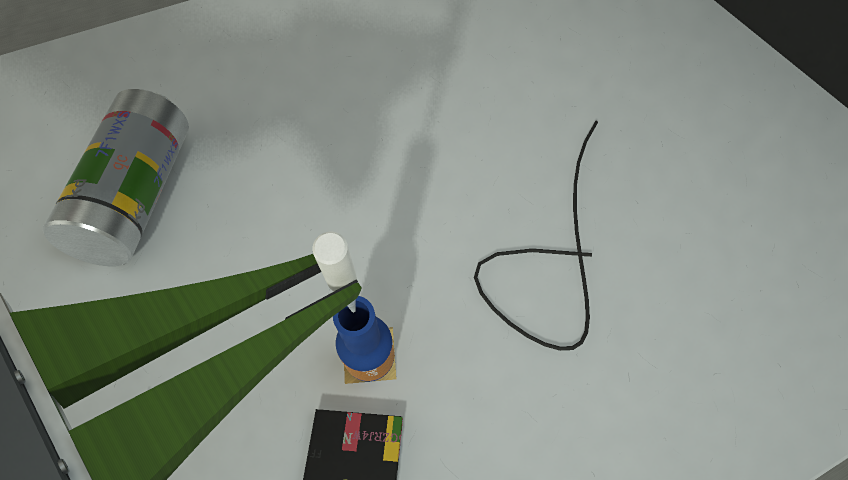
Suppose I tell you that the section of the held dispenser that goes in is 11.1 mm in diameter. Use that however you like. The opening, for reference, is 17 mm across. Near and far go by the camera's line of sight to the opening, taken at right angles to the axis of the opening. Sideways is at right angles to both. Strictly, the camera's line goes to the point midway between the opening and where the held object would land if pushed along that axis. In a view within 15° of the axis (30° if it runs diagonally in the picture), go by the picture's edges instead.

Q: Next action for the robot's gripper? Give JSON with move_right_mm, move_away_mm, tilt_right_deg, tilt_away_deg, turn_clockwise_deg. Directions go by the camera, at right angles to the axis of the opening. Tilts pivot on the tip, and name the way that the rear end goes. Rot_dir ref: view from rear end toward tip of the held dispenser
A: {"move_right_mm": -0.8, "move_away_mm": -0.2, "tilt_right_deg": 0, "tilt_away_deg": 0, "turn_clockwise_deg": 0}

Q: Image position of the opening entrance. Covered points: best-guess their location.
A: [353, 315]

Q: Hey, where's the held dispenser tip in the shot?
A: [353, 310]

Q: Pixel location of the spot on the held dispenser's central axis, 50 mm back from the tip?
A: [343, 282]

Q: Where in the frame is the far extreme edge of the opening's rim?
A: [348, 301]

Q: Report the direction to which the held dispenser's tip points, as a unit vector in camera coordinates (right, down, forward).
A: [-0.02, 0.36, 0.93]

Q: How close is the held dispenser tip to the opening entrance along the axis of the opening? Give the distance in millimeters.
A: 10 mm

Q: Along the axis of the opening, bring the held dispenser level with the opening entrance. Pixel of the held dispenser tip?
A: [355, 314]
